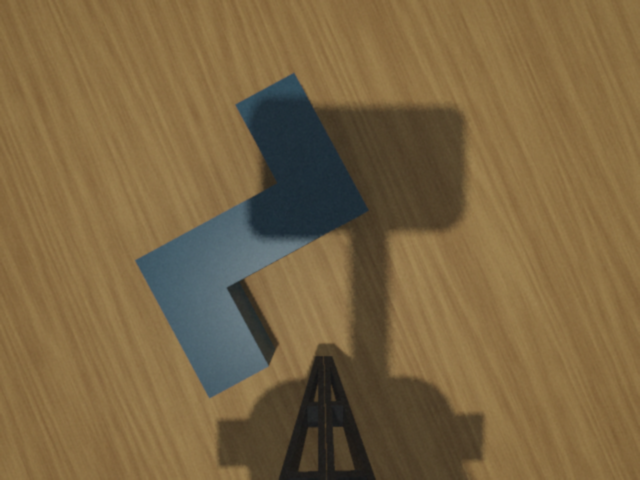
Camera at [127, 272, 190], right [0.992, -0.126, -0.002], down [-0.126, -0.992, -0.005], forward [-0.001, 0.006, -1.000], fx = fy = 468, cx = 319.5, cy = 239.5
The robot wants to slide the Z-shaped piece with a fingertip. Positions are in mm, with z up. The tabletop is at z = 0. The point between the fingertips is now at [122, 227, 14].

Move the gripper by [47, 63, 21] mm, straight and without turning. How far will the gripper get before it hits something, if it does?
All the way

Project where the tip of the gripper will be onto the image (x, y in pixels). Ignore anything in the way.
[441, 170]
